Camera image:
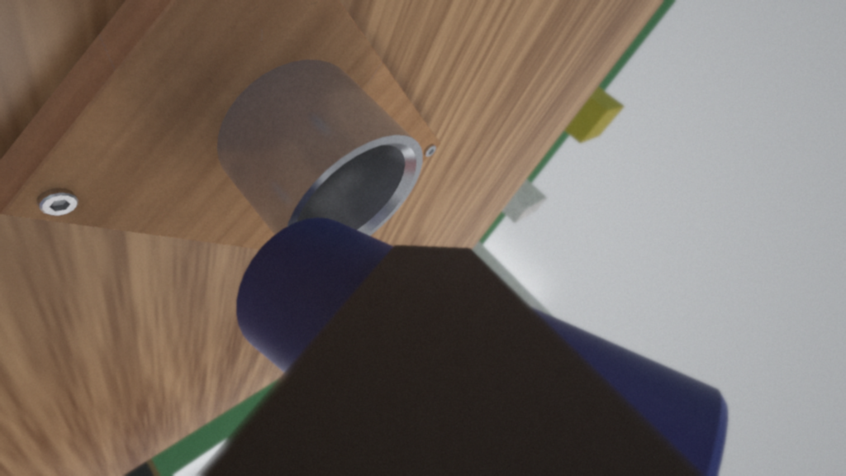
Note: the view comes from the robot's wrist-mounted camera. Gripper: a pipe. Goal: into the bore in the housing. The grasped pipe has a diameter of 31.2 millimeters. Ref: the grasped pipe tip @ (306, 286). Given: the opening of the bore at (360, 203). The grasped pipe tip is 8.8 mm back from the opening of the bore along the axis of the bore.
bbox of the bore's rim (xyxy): [302, 150, 410, 250]
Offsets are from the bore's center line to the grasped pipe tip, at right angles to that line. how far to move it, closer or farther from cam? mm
farther, 2.4 mm
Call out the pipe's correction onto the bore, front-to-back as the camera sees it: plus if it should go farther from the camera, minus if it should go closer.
+2.4 mm
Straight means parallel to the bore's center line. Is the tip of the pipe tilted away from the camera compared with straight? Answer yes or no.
yes
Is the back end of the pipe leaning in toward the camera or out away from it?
toward
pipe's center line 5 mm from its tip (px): (321, 295)
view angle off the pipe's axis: 45.0°
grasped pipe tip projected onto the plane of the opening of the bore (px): (283, 257)
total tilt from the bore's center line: 28.0°
